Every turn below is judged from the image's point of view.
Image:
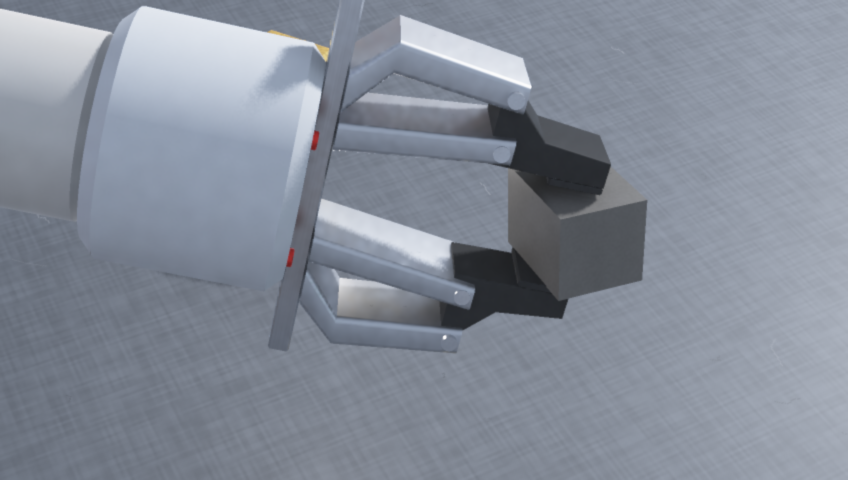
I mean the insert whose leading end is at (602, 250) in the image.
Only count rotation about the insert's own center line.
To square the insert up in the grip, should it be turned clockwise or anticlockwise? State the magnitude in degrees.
clockwise, 16°
